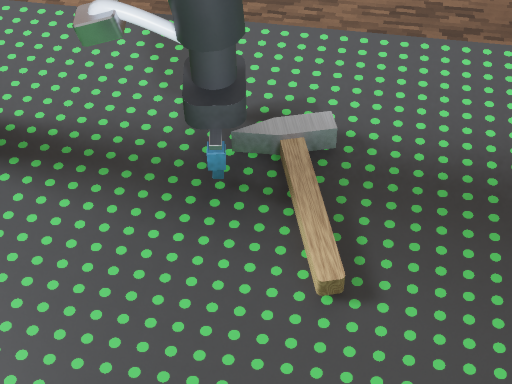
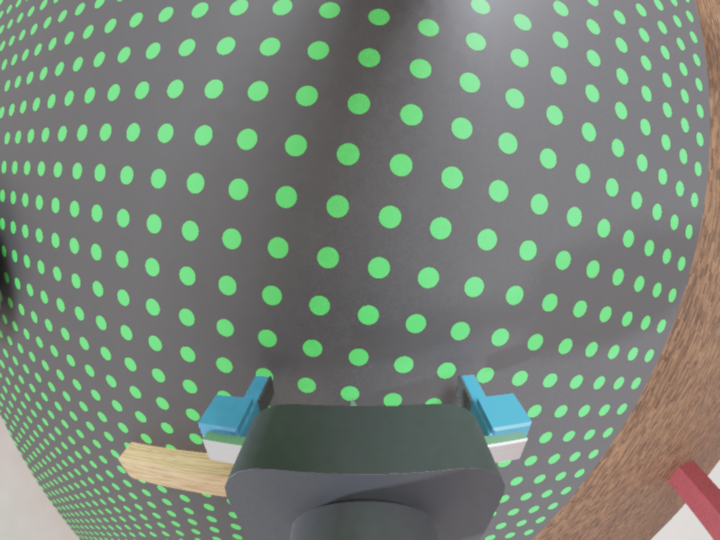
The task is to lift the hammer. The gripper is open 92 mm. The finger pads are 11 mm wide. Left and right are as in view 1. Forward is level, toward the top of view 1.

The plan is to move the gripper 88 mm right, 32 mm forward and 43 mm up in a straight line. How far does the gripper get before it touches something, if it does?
All the way
